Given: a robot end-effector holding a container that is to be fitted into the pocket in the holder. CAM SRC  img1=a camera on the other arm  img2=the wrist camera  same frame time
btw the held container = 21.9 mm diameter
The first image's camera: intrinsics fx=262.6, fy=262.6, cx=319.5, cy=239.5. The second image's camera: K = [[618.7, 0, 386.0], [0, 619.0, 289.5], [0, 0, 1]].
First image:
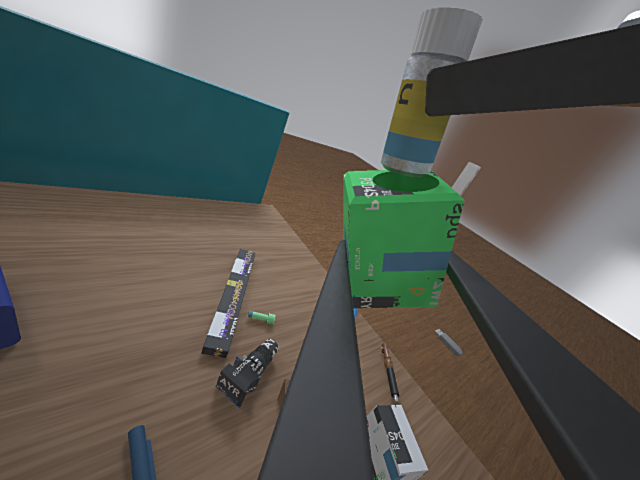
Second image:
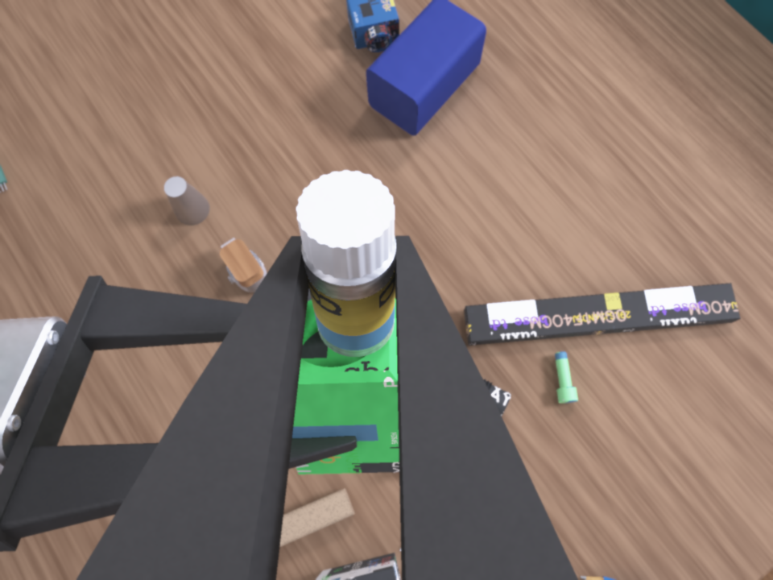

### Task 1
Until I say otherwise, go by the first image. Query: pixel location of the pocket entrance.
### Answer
(404, 180)
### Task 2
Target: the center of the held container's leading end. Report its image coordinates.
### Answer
(403, 171)
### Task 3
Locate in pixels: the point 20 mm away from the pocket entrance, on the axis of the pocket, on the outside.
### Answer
(411, 130)
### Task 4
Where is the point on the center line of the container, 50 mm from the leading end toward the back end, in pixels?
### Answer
(445, 33)
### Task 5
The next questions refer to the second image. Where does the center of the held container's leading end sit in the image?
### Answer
(356, 324)
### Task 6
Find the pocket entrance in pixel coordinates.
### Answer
(335, 327)
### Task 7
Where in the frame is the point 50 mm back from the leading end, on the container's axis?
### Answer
(346, 220)
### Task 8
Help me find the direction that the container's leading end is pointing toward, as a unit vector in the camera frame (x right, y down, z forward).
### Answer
[0.00, 0.50, 0.86]
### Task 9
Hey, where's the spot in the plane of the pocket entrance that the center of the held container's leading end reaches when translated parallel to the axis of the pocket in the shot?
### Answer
(356, 329)
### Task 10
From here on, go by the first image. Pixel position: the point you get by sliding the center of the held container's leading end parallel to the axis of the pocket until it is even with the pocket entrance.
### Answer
(403, 175)
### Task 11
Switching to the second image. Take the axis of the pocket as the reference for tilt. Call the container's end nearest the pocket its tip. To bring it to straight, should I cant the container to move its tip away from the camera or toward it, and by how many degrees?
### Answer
Tip toward the camera, 12°
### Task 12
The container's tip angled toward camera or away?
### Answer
away
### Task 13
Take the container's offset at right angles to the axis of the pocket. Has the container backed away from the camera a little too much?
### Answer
No
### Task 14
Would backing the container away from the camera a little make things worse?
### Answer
No
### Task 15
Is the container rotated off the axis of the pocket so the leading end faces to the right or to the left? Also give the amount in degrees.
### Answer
left, 1°
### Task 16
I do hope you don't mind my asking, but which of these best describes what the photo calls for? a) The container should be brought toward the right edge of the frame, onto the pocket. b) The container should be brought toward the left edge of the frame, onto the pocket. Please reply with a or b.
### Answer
b
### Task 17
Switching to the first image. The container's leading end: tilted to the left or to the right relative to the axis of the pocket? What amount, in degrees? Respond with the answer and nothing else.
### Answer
left, 10°
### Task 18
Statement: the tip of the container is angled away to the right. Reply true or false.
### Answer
false
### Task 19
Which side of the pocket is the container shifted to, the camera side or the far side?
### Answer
The far side, 6.3 mm.
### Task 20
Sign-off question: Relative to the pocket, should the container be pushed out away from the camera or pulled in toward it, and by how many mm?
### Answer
In toward the camera, 6.3 mm
